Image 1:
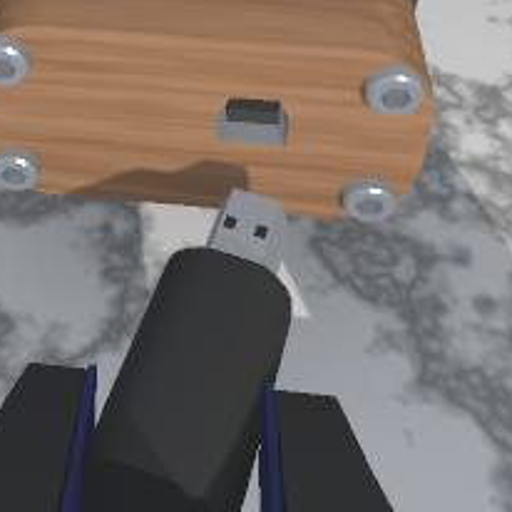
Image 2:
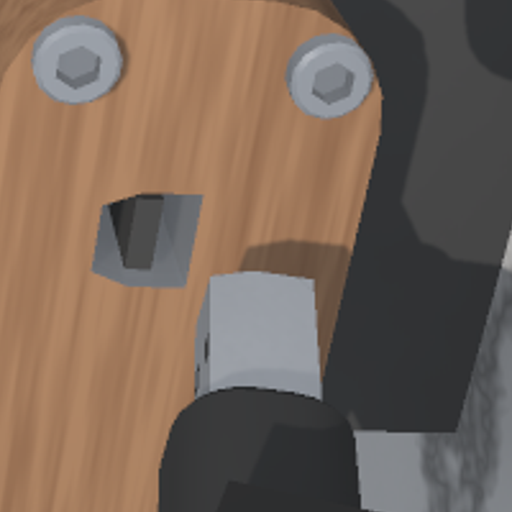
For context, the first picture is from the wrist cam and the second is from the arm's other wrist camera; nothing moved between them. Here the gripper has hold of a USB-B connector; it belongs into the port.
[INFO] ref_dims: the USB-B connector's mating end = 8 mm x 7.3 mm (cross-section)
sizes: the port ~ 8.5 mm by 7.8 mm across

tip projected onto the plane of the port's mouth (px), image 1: (253,157)
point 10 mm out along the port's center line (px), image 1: (253,189)
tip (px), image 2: (251,306)
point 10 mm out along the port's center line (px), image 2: (168,320)
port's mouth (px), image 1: (253,121)
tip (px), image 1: (254,216)
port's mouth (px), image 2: (145,240)

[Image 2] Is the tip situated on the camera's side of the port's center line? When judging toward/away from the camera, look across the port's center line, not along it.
no

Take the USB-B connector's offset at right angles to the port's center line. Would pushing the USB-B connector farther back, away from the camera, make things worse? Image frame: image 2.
Yes

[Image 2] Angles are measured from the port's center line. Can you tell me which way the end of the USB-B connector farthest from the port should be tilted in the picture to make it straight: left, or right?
Right

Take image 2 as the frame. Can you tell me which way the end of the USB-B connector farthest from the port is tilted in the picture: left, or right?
Left

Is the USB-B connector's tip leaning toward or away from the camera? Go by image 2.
It's leaning toward the camera.

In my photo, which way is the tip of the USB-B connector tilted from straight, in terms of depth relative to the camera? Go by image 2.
Toward the camera
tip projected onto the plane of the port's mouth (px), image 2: (225,236)
